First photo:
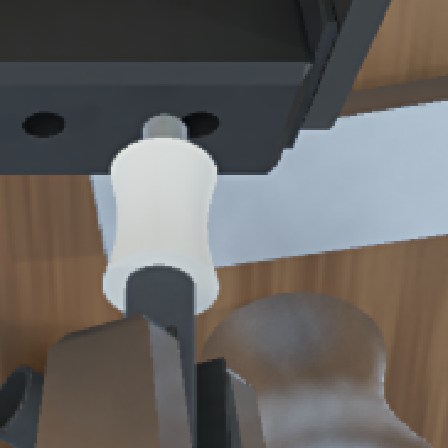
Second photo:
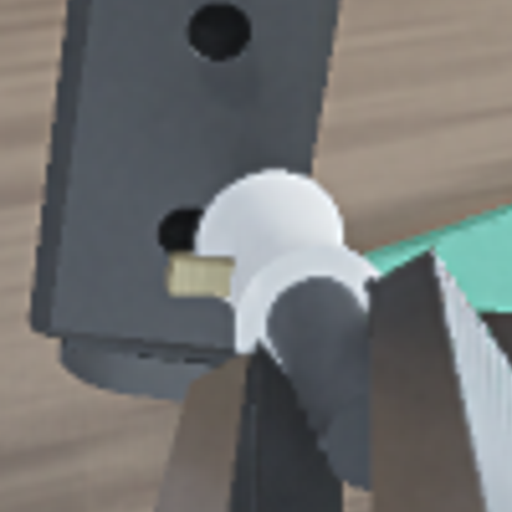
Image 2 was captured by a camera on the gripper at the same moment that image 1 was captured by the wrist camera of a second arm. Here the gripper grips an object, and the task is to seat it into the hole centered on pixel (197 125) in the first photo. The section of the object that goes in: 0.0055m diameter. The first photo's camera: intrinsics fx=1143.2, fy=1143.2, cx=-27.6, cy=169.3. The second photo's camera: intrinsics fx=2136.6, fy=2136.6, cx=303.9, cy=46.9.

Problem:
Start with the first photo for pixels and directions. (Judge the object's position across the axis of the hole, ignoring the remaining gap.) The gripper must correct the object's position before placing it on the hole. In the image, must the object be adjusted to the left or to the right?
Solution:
To the right

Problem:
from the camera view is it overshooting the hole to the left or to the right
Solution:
to the left

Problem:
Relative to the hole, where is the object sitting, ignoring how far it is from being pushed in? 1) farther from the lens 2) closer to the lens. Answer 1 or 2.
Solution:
2

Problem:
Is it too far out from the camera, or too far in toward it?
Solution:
Too far in toward the camera, 6.2 mm.

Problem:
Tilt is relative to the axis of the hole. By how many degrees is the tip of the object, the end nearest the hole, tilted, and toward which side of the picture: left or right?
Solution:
6° to the right

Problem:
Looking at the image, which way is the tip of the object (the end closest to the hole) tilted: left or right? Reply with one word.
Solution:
right

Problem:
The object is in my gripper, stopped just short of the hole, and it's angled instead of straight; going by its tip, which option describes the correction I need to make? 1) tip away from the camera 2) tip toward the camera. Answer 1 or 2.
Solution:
2

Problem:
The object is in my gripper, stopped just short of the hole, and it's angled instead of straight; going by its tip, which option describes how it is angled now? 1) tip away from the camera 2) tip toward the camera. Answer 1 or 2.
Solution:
1

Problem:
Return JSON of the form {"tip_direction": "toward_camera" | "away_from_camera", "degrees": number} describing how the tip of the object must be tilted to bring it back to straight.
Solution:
{"tip_direction": "toward_camera", "degrees": 10}
